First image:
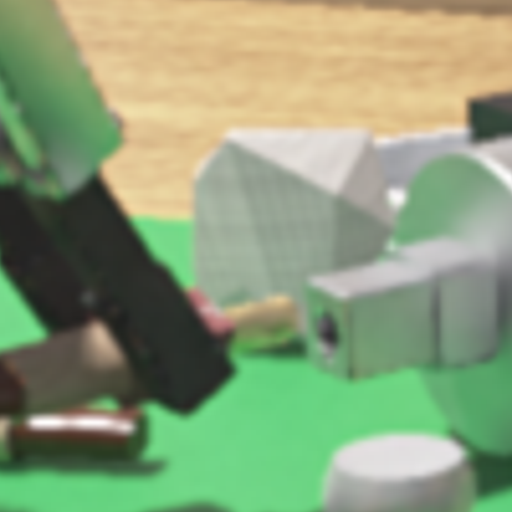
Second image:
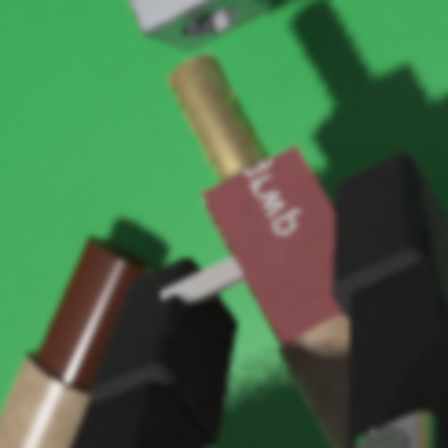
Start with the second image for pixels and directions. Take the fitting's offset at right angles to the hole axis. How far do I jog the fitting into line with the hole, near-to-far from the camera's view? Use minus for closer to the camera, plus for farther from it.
+1.8 mm

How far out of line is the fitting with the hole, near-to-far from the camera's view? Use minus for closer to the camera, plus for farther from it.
-1.8 mm

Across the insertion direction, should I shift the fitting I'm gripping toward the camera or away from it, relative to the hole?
I should shift it away from the camera.

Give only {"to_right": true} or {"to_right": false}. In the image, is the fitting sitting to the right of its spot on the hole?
{"to_right": false}

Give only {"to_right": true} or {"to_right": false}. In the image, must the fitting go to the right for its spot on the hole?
{"to_right": true}

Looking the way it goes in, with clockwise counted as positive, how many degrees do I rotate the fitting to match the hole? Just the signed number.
-21

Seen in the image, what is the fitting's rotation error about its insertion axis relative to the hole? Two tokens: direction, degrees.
clockwise 21

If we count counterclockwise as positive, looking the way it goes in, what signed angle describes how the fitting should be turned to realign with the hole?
21°

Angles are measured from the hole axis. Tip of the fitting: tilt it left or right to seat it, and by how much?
Right by 5°

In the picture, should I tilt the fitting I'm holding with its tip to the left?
No
